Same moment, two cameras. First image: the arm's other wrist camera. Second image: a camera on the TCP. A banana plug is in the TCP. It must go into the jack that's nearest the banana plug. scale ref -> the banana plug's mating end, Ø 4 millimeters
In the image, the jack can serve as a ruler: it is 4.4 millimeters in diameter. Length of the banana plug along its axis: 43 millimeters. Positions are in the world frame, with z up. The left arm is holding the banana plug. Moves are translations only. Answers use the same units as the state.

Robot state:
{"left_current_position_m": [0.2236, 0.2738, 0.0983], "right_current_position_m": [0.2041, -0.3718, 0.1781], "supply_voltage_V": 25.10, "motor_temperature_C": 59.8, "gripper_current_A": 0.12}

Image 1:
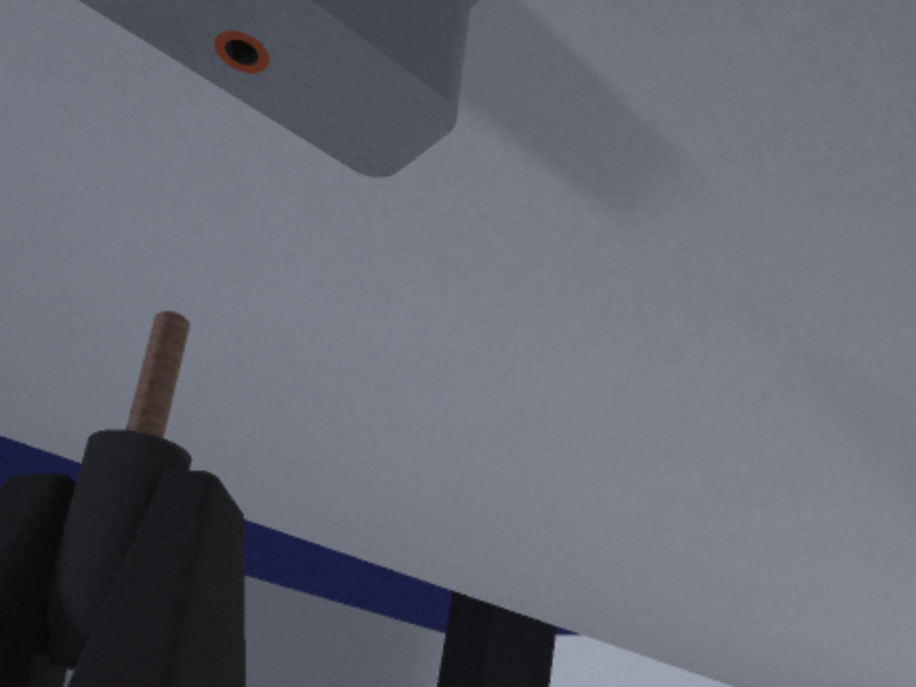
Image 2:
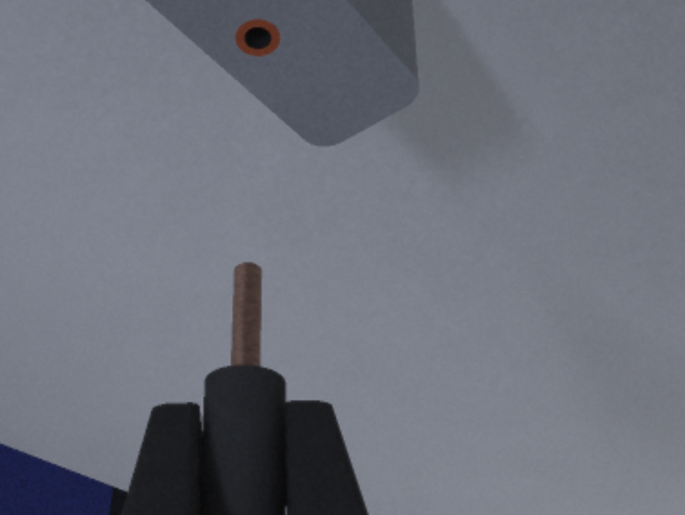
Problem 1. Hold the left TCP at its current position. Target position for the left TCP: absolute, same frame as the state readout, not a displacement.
[0.2236, 0.2738, 0.0983]
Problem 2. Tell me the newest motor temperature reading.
59.8 C
